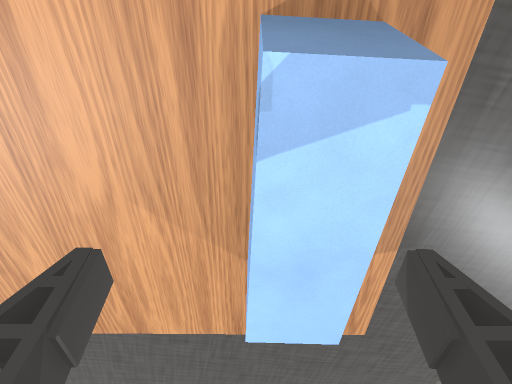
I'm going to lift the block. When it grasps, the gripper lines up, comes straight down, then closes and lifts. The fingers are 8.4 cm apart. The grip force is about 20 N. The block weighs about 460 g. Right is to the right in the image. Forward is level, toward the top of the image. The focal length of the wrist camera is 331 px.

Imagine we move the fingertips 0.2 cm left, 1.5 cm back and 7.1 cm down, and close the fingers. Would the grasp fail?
Yes

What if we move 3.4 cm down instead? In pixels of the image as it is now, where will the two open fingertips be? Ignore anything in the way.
(140, 193) and (368, 195)

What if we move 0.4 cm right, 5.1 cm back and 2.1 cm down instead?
(166, 305) and (361, 306)
